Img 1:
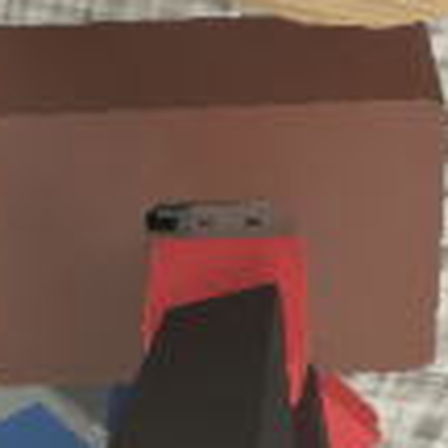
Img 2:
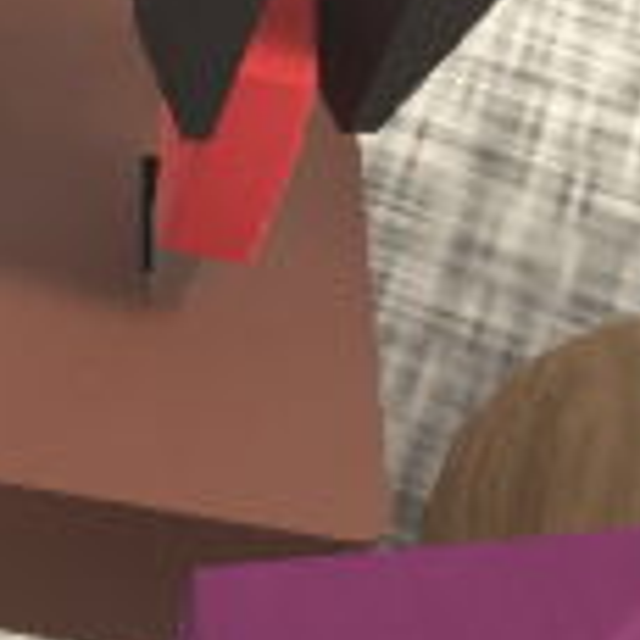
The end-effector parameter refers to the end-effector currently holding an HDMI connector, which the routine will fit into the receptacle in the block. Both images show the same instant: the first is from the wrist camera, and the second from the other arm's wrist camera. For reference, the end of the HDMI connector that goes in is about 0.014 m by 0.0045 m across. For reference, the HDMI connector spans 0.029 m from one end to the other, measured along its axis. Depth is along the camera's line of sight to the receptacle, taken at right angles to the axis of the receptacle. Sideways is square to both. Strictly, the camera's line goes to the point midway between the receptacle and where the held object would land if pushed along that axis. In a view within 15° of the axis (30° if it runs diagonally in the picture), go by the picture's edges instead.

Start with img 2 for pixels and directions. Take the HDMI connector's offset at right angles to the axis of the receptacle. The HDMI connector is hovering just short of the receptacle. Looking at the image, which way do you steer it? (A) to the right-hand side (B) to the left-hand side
B
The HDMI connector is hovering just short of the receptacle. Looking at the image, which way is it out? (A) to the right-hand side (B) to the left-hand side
A
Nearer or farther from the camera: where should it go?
farther
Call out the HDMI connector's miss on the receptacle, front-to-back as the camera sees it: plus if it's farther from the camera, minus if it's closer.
-4.0 mm
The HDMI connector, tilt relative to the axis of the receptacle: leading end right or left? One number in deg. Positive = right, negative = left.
-1
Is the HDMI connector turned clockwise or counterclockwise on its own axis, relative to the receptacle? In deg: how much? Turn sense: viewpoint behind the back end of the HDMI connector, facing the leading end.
clockwise, 2 degrees
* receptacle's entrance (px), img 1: [199, 216]
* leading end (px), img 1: [230, 214]
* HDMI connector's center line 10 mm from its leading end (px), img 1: [229, 266]
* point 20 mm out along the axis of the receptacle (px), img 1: [192, 328]
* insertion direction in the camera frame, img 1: [-0.01, -0.55, 0.84]
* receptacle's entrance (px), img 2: [171, 216]
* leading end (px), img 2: [177, 248]
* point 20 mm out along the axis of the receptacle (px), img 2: [226, 58]
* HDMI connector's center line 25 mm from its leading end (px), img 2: [256, 47]
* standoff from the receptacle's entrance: 0.4 mm
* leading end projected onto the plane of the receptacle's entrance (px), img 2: [176, 251]
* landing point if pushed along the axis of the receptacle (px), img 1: [231, 212]
